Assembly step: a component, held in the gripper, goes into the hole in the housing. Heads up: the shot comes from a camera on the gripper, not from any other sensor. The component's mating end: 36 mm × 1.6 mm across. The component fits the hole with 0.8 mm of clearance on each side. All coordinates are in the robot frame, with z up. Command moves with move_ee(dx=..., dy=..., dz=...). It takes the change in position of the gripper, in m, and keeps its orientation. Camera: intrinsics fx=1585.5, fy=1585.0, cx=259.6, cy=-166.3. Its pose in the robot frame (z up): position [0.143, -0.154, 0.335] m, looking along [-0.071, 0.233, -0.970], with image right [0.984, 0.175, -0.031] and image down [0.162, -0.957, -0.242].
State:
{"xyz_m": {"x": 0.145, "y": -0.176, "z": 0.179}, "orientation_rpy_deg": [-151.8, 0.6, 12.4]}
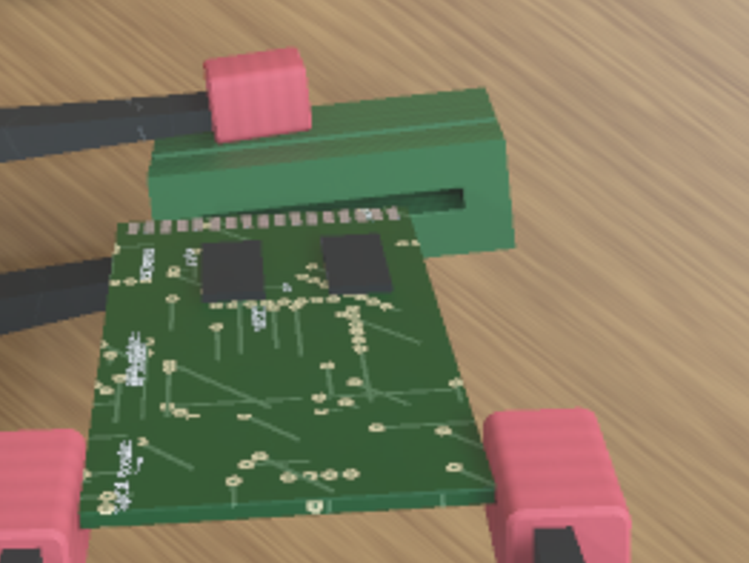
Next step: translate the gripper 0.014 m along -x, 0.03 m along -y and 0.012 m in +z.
move_ee(dx=-0.014, dy=-0.030, dz=0.012)
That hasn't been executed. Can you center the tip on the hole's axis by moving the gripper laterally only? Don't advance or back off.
move_ee(dx=0.011, dy=-0.008, dz=-0.005)
